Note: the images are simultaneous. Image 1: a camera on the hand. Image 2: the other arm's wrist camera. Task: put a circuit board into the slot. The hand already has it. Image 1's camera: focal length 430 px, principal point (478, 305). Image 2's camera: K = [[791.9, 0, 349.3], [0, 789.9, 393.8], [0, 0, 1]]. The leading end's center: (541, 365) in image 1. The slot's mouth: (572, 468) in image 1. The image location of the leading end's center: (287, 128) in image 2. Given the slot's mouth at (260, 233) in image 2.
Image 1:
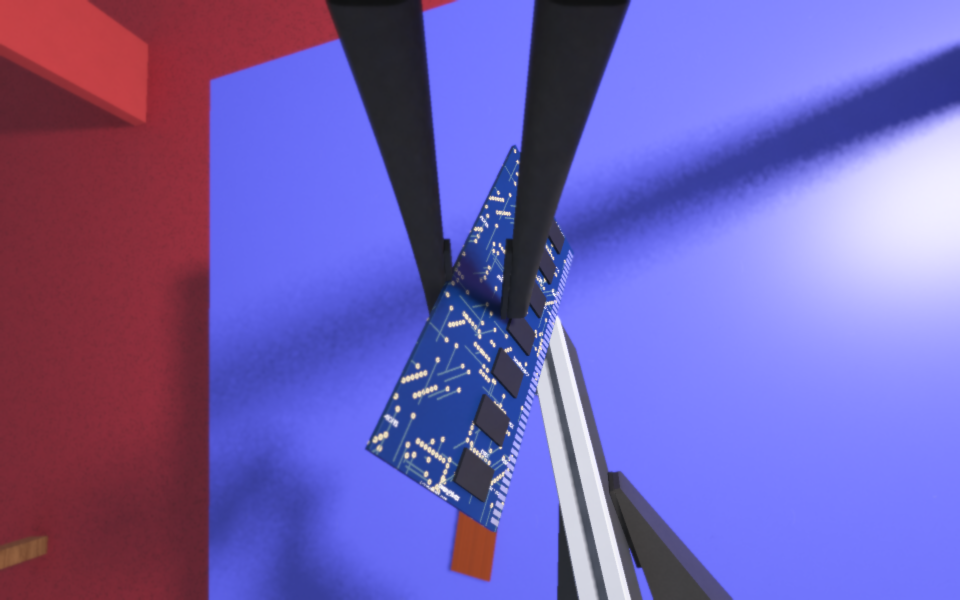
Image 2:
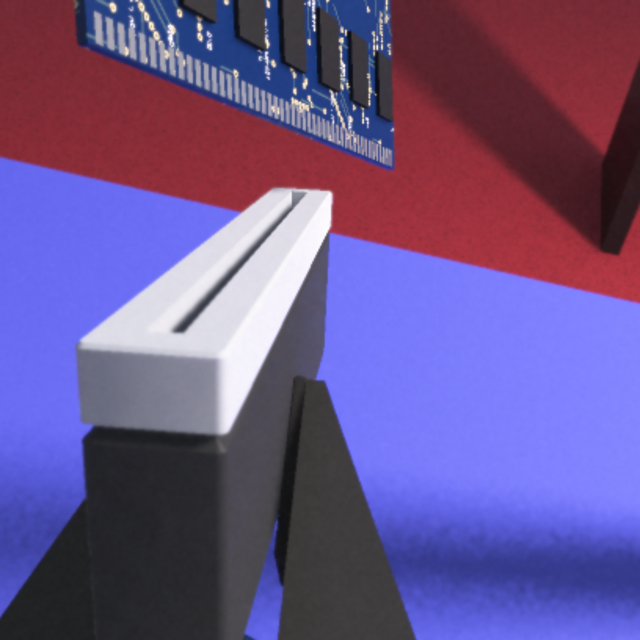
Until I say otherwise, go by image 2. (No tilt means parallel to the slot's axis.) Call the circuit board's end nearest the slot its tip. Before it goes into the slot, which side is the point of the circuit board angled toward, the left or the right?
It's angled toward the right.

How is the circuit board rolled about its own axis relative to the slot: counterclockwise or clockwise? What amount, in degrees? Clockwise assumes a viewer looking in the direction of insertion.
Clockwise, 21 degrees

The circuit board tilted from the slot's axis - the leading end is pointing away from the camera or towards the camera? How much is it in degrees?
Towards, 16 degrees

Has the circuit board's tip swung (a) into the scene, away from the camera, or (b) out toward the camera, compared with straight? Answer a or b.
b

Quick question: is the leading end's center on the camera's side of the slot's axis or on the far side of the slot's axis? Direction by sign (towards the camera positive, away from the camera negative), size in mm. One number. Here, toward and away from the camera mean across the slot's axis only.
-29

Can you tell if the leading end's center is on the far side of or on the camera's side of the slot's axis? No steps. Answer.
Far side

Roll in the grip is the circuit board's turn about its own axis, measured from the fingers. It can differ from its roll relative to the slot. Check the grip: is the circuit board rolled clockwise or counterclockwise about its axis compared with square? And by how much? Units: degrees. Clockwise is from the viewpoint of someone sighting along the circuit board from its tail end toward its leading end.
Clockwise, 22 degrees
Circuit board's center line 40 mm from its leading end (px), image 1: (475, 280)
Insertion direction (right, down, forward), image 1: [0.40, 0.46, 0.79]
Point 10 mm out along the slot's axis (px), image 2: (261, 161)
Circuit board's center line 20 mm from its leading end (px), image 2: (282, 6)
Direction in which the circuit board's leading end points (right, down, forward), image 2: [0.03, 0.99, 0.10]
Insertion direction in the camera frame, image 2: [-0.06, 0.93, 0.36]
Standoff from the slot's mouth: 13 mm
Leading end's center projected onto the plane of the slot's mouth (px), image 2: (285, 205)
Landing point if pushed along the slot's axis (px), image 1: (552, 379)
